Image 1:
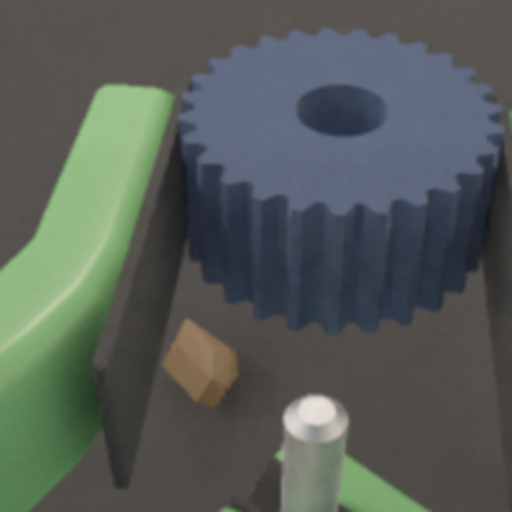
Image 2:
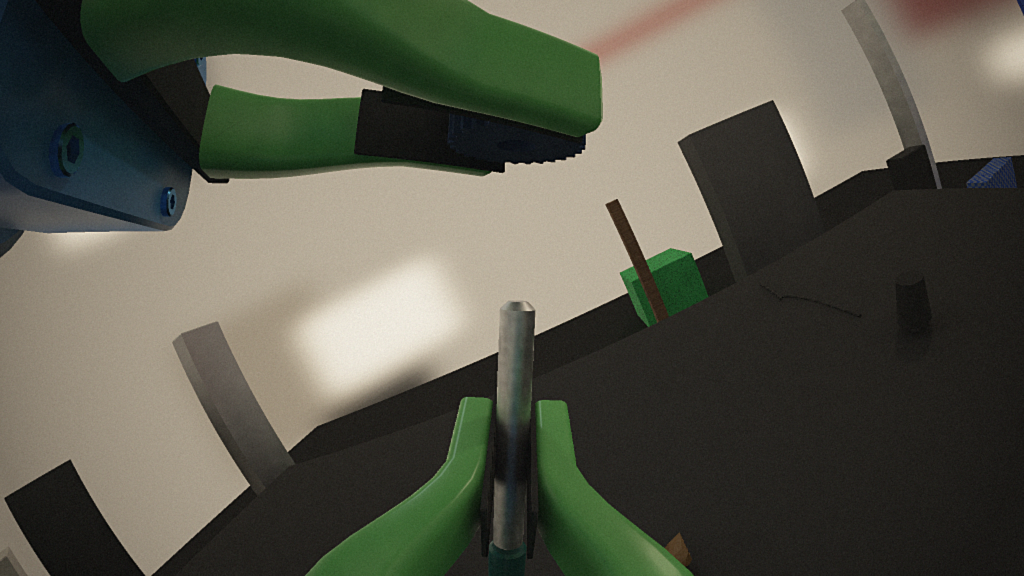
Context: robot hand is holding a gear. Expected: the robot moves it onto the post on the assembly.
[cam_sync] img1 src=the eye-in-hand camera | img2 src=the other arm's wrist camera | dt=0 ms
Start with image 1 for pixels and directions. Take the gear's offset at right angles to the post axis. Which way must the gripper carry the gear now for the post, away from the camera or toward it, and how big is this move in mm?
Away from the camera, 2 mm.
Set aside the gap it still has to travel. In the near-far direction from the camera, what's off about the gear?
It's too near the camera.
